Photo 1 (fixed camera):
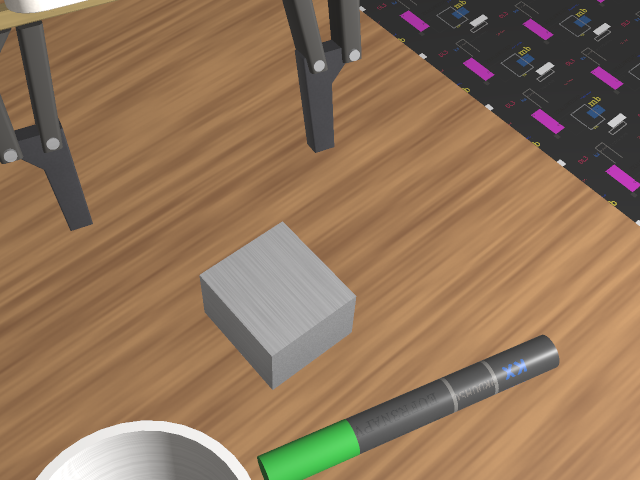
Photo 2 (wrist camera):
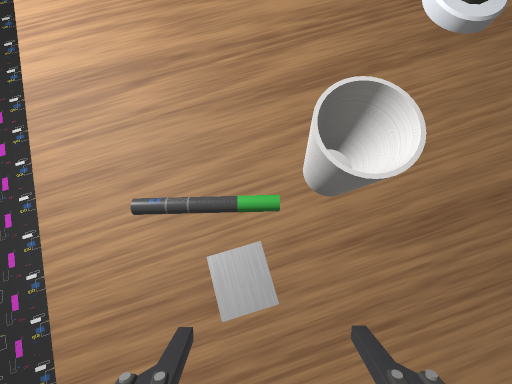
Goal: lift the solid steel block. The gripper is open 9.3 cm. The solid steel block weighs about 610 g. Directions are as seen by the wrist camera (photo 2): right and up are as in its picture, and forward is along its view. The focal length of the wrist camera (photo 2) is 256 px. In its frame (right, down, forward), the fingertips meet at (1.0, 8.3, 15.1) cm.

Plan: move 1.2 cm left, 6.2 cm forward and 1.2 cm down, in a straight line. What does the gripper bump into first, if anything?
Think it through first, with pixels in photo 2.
Path of the gripper's tip: (272, 333) to (252, 307)
Height above the table: 8.5 cm to 2.2 cm
Nothing is in the way.
Answer: Nothing

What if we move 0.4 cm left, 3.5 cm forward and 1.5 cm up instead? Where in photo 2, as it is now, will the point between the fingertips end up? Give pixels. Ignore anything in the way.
(263, 286)

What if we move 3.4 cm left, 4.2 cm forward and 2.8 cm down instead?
(223, 340)

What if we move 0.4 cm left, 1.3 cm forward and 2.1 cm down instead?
(265, 355)

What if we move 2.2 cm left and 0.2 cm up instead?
(235, 330)
